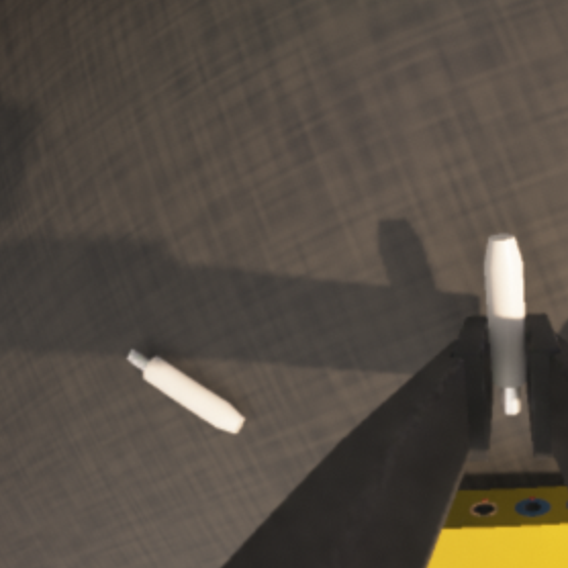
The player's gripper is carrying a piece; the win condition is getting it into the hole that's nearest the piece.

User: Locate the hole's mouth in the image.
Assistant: (532, 507)
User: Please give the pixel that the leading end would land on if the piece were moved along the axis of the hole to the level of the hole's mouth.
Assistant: (516, 506)
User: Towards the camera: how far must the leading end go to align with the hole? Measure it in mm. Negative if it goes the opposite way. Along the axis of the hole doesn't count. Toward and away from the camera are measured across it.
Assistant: +1.2
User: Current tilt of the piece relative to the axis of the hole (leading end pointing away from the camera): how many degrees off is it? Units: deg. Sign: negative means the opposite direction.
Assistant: +14
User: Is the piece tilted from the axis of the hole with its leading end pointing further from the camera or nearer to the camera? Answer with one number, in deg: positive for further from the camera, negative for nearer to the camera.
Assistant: +14
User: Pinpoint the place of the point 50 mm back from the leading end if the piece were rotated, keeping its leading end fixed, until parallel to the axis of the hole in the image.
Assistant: (504, 239)
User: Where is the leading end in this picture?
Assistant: (511, 411)
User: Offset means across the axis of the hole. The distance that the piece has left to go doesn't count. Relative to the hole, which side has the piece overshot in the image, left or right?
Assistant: Left
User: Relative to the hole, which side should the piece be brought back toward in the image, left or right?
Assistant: Right
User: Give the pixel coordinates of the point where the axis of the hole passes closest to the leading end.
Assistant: (529, 411)
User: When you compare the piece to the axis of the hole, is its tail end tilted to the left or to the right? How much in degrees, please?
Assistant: Left, 1°
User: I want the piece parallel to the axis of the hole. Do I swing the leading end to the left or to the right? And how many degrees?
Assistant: Left, 1°
